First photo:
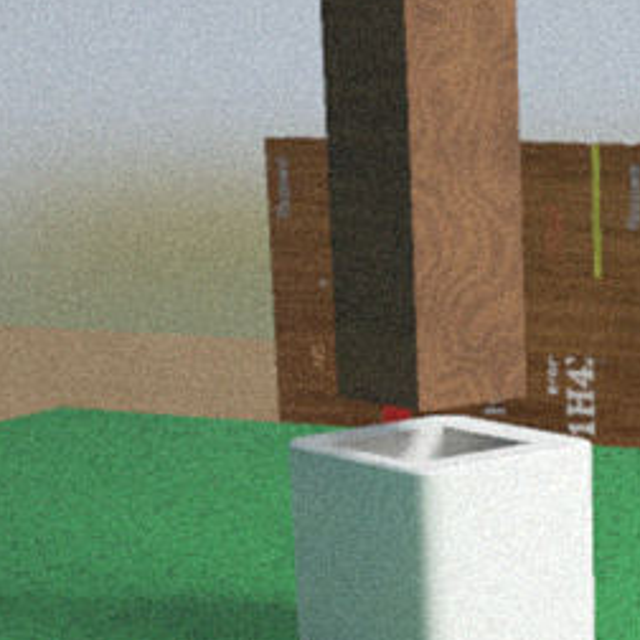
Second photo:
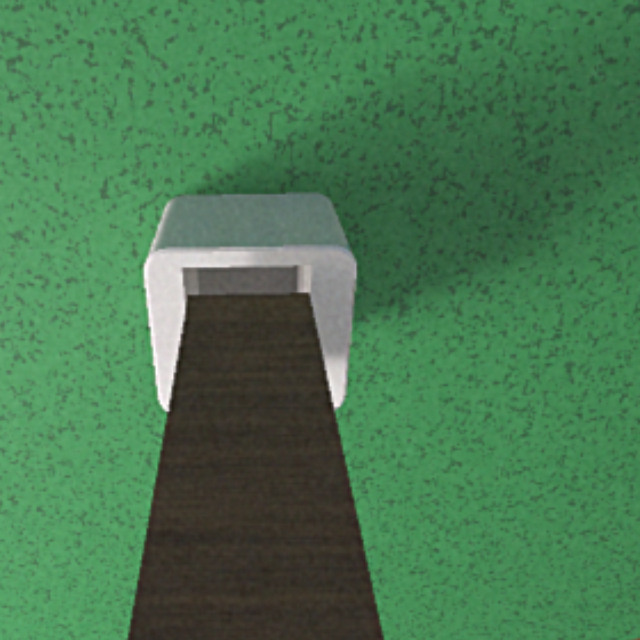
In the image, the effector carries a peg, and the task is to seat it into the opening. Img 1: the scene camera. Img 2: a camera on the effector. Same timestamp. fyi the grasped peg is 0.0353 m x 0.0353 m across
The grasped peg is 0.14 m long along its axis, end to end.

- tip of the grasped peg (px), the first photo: (432, 396)
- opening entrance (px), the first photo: (429, 443)
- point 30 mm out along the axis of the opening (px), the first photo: (425, 331)
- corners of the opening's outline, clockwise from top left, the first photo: (324, 443), (442, 425), (534, 443), (415, 463)
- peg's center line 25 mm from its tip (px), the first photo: (428, 302)
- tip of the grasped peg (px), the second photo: (249, 349)
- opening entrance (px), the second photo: (248, 327)
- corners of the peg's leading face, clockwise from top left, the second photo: (188, 294), (309, 292), (305, 398), (196, 400)
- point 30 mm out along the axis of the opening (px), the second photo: (248, 372)
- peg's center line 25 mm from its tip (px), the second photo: (250, 390)
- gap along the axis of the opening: 12 mm
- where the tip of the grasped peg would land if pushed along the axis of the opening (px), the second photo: (249, 332)
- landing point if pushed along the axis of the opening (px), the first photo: (433, 442)
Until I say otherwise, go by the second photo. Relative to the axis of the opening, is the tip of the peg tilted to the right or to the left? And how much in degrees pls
0 degrees
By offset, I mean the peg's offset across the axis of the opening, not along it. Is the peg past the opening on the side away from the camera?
Yes
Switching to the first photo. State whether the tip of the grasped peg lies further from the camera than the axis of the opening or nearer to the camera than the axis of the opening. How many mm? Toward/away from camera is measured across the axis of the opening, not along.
1 mm further
